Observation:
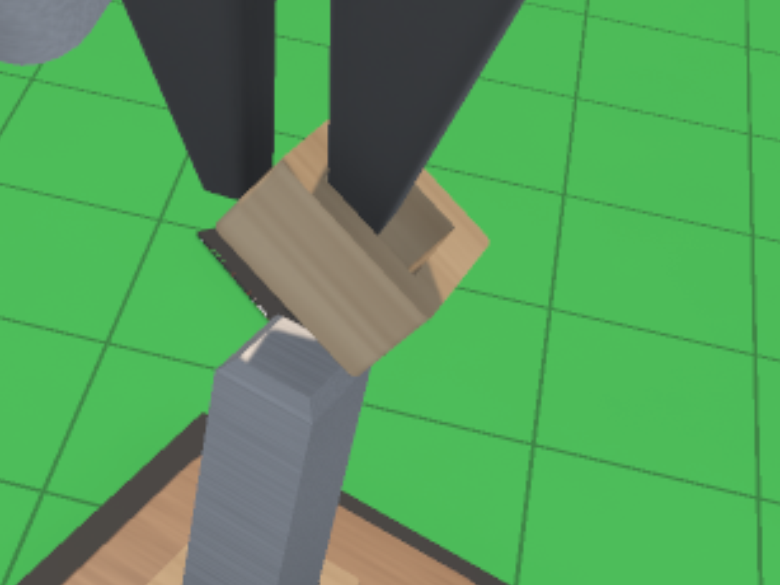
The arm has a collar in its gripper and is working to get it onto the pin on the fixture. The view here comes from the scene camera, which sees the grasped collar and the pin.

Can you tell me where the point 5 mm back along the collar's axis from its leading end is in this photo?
(346, 241)
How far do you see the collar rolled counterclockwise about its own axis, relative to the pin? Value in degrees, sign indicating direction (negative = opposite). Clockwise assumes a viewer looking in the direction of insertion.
5
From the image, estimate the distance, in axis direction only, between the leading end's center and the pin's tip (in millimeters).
16.2 mm
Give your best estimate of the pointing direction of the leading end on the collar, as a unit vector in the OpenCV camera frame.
[-0.57, 0.52, 0.63]
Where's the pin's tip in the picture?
(296, 356)
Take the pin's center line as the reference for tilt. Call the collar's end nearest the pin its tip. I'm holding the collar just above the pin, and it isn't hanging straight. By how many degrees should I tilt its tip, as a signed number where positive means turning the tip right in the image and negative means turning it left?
31°
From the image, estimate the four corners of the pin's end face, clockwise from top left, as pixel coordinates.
(237, 358), (283, 316), (354, 353), (309, 397)
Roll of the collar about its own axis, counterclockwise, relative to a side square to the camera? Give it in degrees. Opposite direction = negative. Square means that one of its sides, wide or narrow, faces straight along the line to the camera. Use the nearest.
2
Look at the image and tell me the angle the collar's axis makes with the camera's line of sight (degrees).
59°
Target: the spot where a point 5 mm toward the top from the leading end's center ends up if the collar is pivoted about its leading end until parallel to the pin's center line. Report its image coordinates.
(327, 233)
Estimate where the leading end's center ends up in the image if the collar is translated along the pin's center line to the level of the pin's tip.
(301, 360)
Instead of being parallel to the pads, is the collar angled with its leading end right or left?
Left
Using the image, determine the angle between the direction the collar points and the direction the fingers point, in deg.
39°
